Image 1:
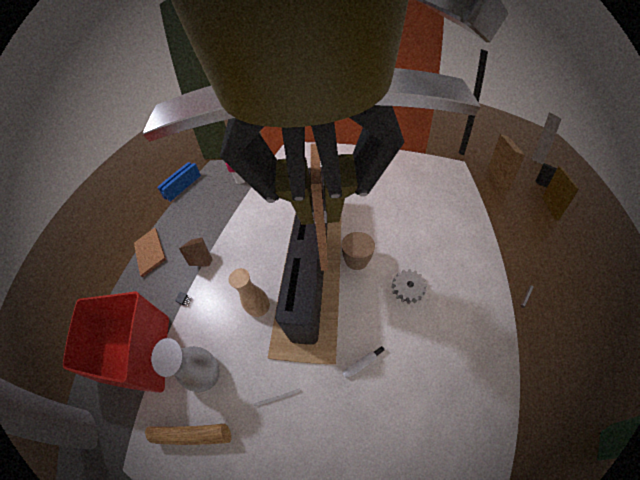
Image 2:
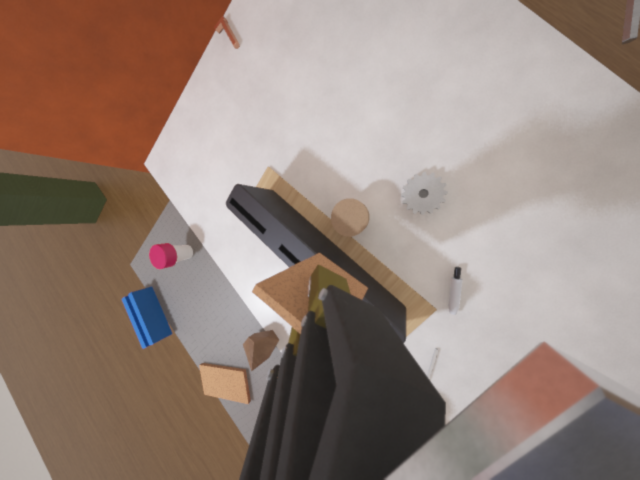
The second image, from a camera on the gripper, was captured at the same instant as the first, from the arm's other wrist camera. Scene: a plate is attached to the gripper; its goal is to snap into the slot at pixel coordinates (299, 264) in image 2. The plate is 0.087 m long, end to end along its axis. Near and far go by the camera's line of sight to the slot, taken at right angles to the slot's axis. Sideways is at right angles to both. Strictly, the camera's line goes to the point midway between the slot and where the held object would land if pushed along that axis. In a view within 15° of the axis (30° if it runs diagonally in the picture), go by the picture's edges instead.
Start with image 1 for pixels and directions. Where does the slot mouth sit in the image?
(303, 220)
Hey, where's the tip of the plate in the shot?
(323, 246)
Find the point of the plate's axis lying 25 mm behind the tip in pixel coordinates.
(321, 227)
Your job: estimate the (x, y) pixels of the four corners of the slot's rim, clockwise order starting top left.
(303, 204), (309, 204), (303, 239), (296, 239)
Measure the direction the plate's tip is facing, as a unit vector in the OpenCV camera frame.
[0.07, 0.63, 0.77]
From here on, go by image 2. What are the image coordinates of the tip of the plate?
(341, 272)
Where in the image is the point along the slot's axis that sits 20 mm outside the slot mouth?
(287, 269)
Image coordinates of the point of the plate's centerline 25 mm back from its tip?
(332, 281)
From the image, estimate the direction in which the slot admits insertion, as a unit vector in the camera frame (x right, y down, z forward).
[0.36, -0.11, 0.93]
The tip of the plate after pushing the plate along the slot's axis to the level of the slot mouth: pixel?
(341, 272)
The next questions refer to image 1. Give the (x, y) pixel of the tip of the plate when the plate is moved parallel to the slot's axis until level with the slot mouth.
(323, 247)
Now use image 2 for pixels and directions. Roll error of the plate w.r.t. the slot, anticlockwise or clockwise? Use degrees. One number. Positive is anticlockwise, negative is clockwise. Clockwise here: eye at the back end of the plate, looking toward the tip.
6.2
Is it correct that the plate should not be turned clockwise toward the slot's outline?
No
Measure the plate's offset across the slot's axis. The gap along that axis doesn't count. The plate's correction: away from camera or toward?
Away from the camera.
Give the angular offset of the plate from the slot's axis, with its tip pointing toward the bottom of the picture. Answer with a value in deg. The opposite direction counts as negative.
-0.8
